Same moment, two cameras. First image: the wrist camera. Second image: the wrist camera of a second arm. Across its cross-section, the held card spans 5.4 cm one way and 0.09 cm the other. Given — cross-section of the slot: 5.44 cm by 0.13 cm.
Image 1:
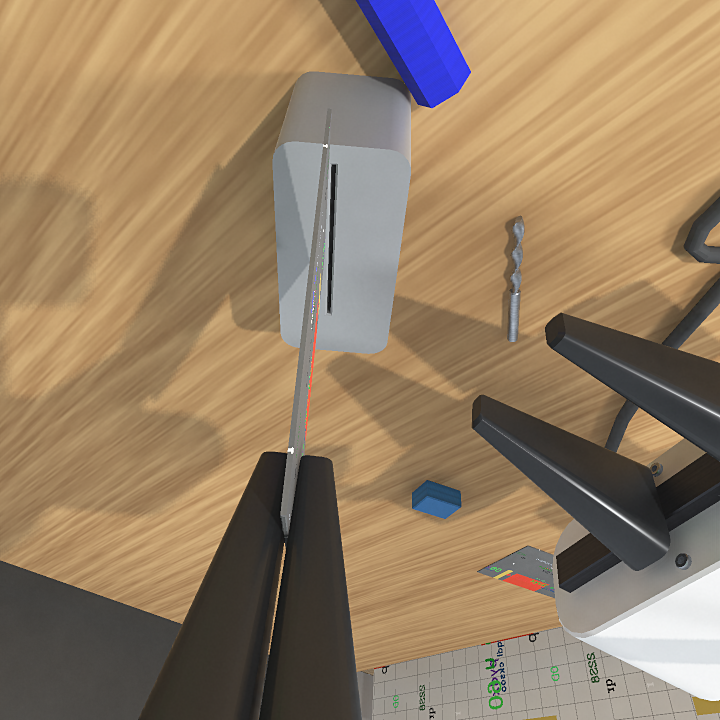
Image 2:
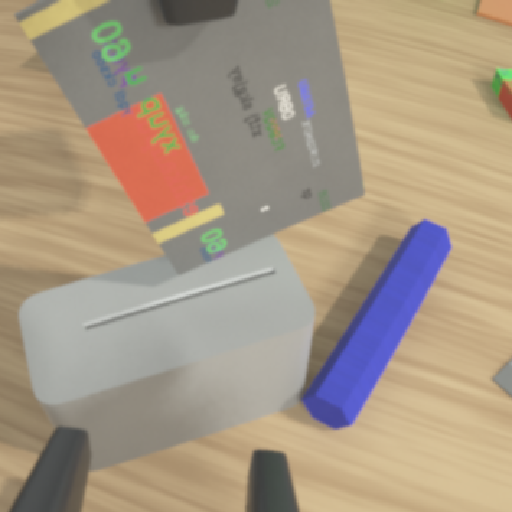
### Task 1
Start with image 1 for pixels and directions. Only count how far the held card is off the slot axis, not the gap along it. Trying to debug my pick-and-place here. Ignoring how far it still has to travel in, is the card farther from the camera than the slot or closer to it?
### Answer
Closer

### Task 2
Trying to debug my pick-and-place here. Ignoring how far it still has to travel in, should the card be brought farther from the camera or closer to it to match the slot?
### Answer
Farther

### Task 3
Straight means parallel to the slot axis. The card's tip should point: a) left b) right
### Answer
b

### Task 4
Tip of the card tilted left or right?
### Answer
Left

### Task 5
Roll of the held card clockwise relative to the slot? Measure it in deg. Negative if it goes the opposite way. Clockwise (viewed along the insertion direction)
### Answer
+2.0

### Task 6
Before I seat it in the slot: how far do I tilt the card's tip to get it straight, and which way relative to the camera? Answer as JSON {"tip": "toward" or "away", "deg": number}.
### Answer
{"tip": "away", "deg": 15.3}

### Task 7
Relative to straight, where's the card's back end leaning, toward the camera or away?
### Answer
It's leaning away from the camera.

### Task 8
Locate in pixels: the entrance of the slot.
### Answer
(330, 248)

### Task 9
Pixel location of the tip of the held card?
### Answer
(325, 197)

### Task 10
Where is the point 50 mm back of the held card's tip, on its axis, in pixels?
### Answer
(306, 375)

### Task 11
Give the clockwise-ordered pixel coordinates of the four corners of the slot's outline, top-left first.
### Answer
(331, 168), (335, 169), (330, 312), (326, 312)

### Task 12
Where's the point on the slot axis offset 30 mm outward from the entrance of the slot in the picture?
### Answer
(320, 316)

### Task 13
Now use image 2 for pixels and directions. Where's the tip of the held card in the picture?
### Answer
(272, 233)

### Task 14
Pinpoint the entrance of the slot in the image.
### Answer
(180, 297)

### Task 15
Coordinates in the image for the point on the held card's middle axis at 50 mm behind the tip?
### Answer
(218, 93)

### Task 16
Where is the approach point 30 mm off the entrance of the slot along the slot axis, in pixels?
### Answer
(170, 221)

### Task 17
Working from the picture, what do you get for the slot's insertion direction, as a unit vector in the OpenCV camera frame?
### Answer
[0.02, 0.54, 0.84]

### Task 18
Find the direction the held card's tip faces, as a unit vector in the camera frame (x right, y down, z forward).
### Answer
[0.26, 0.43, 0.86]

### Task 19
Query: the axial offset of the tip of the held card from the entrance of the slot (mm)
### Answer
14.7 mm

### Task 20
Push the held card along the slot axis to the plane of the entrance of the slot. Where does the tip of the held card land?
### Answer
(270, 269)

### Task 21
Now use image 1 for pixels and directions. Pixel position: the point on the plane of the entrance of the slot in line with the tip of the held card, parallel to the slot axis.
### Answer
(330, 167)

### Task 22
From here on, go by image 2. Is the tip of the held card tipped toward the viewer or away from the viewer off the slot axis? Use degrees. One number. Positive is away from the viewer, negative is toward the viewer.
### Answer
+5.6

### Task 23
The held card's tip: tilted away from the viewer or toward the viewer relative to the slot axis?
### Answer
away

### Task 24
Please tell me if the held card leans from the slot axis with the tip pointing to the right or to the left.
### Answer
right

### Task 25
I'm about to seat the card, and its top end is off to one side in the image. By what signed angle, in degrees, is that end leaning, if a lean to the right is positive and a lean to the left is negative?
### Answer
-14.4°
